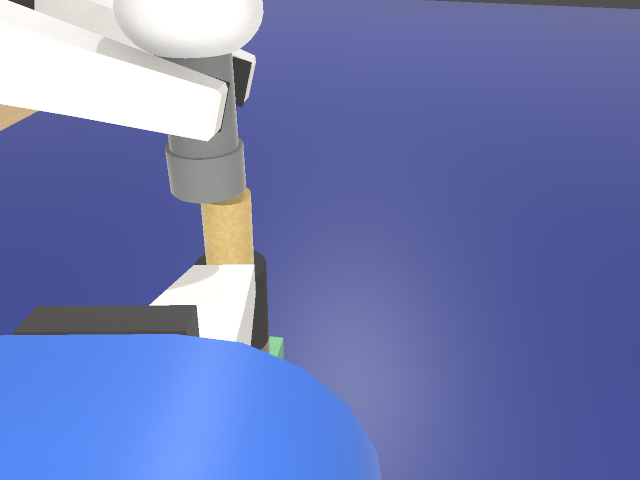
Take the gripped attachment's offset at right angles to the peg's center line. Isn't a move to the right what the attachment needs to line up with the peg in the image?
Yes
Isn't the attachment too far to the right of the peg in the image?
No
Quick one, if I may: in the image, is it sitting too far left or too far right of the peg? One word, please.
left
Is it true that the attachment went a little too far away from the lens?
Yes
